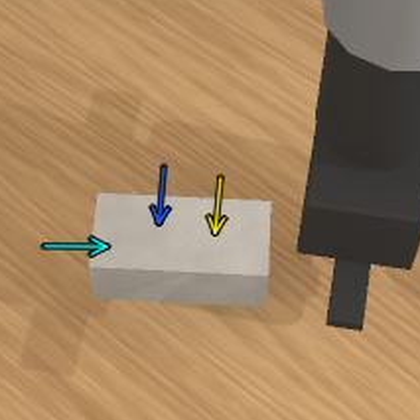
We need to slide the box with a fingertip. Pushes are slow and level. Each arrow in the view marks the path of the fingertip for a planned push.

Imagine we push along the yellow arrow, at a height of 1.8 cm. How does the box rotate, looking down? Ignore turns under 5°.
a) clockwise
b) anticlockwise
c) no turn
a
